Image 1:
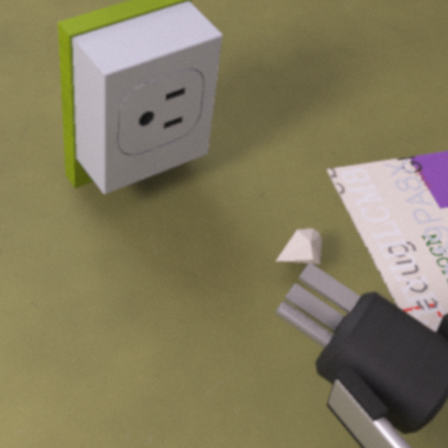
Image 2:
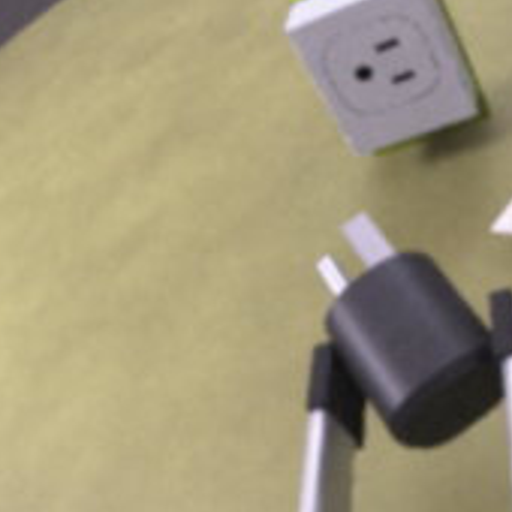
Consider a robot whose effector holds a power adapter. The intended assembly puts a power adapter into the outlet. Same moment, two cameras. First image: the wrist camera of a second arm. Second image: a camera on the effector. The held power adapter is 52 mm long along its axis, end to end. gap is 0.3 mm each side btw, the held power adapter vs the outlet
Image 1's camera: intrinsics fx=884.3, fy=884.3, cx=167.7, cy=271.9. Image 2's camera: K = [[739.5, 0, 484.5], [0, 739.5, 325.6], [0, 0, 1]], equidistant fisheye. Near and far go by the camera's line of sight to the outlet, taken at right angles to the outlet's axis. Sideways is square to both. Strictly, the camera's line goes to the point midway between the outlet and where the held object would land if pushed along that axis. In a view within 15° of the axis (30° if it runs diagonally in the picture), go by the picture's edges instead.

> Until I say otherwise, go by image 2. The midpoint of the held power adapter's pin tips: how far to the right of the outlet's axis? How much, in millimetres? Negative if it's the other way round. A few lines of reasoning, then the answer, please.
Leading end at (346,249), outlet at (380,67)
Gap along the axis ≈ 82.4 mm
Pushed straight in, it lands at (365,78)
Its miss has a component of 13.8 px to the left
Scale that way ≈ 3.11 px/mm
Offset = 13.8 / 3.11 = 4.4 mm
So: -4.4
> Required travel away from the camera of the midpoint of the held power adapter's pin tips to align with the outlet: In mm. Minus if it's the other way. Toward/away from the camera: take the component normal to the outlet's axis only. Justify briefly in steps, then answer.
Image 2: leading end at (346,249), outlet at (380,67)
Image 1: leading end at (288,292), outlet at (161,113)
Let g be the gap along the axis, d the offset away from image 2's camera, and s the offset to the right in image 2
s ≈ -4.4 mm
In image 2 it looks 42.9 mm out along the axis: 0.47 g + 0.88 d + 0.02 s = 42.9
In image 1 it looks 63.1 mm out along the axis: 0.78 g + 0.29 d + 0.56 s = 63.1
Solving: g = 82.2 mm, d = 4.9 mm
So: -4.9
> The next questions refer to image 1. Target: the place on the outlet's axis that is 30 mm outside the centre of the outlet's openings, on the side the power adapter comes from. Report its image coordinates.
(209,168)
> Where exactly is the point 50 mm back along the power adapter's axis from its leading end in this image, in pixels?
(434,393)
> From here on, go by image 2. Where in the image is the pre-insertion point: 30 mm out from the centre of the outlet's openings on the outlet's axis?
(376,115)
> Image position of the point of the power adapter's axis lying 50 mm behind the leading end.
(455,401)
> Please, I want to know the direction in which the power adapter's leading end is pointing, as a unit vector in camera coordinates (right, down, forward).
[-0.54, -0.66, 0.52]
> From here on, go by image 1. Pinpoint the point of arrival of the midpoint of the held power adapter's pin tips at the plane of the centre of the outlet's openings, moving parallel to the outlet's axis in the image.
(145,123)
